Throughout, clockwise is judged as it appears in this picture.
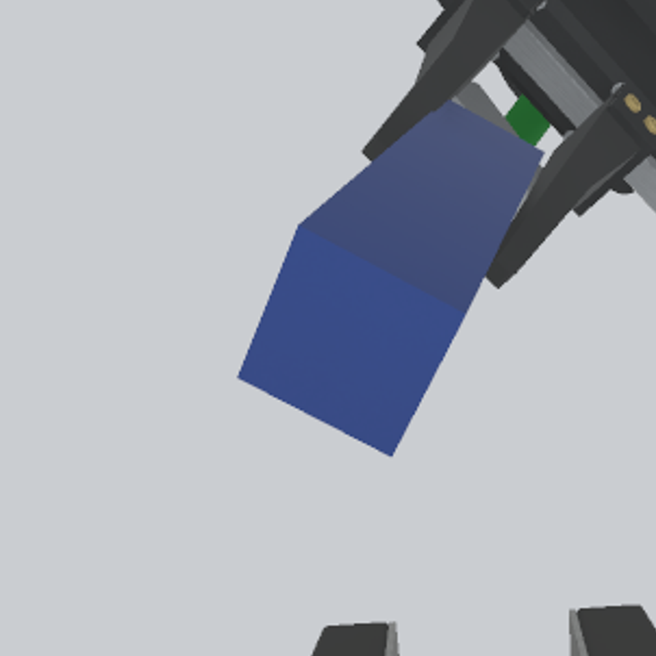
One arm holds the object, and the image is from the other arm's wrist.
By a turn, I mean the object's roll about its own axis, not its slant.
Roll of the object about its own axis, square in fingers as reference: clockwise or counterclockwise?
Counterclockwise
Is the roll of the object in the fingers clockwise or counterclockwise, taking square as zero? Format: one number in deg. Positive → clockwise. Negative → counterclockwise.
-18
